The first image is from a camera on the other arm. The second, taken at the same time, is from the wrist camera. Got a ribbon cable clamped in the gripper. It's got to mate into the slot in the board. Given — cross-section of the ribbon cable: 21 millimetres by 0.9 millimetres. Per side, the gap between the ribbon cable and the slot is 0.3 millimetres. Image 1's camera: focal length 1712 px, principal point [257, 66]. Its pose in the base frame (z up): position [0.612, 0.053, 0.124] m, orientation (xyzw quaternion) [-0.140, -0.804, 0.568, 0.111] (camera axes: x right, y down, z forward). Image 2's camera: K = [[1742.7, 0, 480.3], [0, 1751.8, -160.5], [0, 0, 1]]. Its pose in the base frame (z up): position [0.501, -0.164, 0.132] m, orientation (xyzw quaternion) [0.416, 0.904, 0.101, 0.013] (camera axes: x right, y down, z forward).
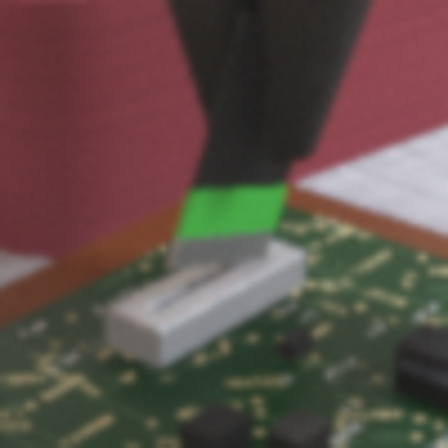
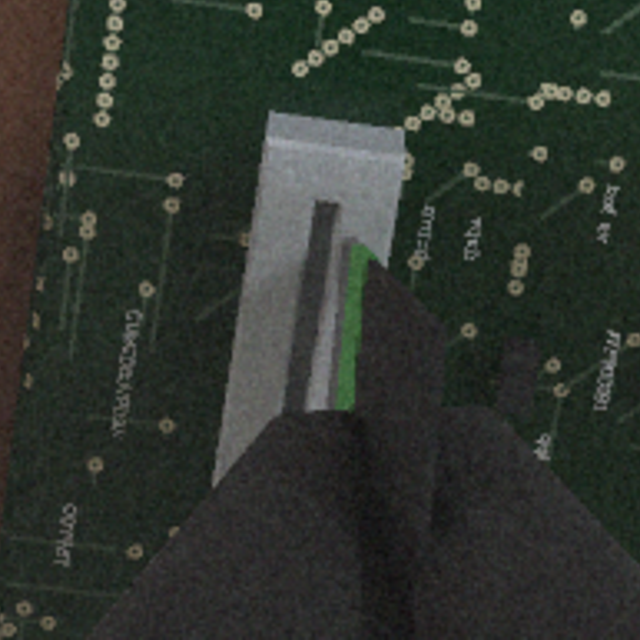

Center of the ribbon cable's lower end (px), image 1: [217, 262]
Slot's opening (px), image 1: [209, 278]
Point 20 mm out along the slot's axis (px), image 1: [210, 131]
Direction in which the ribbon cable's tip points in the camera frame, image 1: [-0.28, 0.95, 0.15]
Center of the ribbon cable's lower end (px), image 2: [333, 405]
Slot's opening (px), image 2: [301, 359]
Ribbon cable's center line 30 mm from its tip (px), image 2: [411, 550]
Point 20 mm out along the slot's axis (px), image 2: [287, 540]
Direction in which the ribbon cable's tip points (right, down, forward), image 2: [-0.20, 0.09, 0.97]
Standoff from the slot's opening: 3.3 mm
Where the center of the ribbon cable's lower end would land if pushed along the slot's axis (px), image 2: [334, 379]
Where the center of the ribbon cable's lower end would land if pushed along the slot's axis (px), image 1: [217, 286]
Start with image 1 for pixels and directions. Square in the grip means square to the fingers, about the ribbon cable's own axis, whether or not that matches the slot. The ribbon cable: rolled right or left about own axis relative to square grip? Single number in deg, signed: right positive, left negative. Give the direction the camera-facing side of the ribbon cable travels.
-6
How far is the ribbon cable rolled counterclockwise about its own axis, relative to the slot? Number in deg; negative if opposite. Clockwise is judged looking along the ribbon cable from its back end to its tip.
2
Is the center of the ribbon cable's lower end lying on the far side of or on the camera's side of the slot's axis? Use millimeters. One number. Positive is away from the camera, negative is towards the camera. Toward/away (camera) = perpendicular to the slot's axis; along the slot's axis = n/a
-2.3
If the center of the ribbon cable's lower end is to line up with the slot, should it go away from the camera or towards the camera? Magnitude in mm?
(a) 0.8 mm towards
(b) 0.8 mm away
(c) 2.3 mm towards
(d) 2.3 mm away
d
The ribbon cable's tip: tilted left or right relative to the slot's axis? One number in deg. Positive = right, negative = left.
-15
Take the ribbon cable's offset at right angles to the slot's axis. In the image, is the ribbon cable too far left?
No
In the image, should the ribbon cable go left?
Yes
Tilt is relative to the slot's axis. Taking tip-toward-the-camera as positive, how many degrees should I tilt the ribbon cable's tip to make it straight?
-10 degrees
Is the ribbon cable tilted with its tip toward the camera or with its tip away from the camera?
It's tilted 10° with its tip toward the camera.
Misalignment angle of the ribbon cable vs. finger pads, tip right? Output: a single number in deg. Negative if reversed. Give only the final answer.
-8
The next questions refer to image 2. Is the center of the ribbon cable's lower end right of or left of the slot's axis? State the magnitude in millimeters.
Right, 2.2 mm
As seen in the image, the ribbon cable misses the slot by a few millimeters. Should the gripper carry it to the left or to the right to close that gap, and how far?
To the left, 2.2 mm
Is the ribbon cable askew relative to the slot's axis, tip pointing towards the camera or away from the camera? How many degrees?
Away, 17 degrees
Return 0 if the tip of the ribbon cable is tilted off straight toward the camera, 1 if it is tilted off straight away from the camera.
1
